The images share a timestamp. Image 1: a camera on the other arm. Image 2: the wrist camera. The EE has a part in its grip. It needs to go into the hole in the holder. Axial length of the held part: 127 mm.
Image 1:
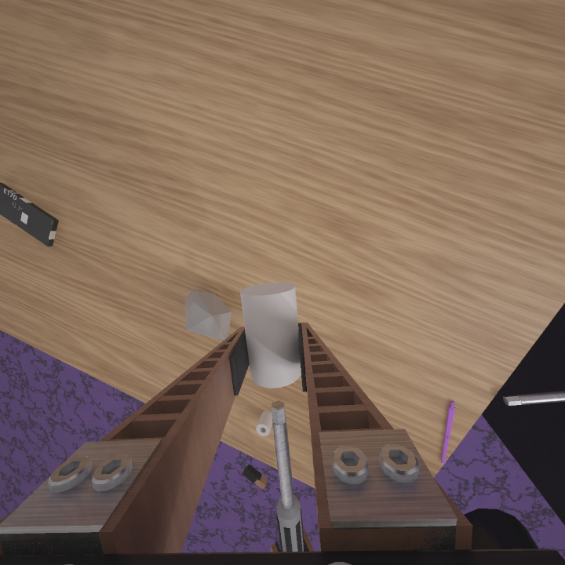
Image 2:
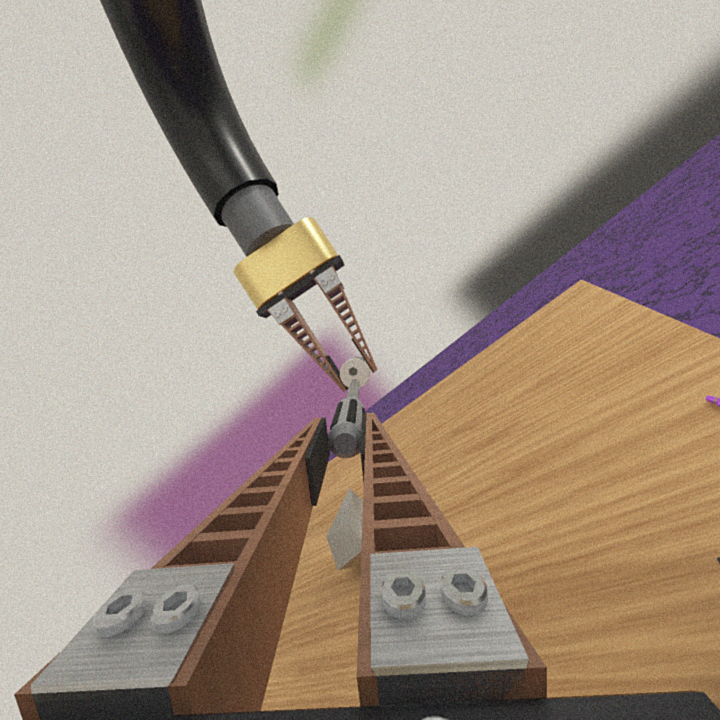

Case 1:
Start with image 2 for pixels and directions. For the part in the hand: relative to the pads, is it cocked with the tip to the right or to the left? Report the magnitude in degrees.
left, 1 degree

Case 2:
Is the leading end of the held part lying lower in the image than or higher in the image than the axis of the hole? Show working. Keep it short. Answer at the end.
Tip at (355, 383), hole at (353, 371)
Gap along the axis ≈ 22.9 mm
Pushed straight in, it lands at (356, 380)
Its miss has a component of 8.2 px toward the bottom of the picture
Scale that way ≈ 1.14 px/mm
Offset = 8.2 / 1.14 = 7.2 mm
Final answer: lower

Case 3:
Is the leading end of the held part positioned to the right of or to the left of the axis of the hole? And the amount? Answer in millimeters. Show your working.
Tip at (355, 383), hole at (353, 371)
Gap along the axis ≈ 22.9 mm
Pushed straight in, it lands at (356, 380)
Its miss has a component of 3.5 px to the right
Scale that way ≈ 1.14 px/mm
Offset = 3.5 / 1.14 = 3.1 mm
Final answer: right, 3.1 mm

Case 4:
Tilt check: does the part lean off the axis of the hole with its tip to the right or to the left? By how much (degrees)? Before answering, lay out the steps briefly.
Tip at (355, 383)
50 mm back along its center line: (352, 398)
If it were straight, that would be at (350, 393)
The difference has a component of 2.1 px to the right
At about 1.56 px/mm, that's 2.1 / 1.56 = 1.3 mm
Its rear end leans asin(1.3 / 50) = 1° that way, so its tip points to the left
Final answer: left, 1 degree

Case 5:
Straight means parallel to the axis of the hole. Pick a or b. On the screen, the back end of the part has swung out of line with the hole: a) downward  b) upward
a
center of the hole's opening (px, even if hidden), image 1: (275, 375)
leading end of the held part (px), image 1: (277, 404)
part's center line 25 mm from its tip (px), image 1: (281, 440)
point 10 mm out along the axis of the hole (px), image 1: (277, 392)
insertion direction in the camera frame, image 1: [-0.09, -0.98, -0.19]
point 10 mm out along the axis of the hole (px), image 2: (352, 372)
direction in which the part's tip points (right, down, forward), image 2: [0.02, -0.11, 0.99]
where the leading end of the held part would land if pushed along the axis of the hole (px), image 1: (273, 367)

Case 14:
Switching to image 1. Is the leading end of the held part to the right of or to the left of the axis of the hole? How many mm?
left, 0.3 mm

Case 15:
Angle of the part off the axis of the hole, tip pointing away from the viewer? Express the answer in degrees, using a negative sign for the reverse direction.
-4
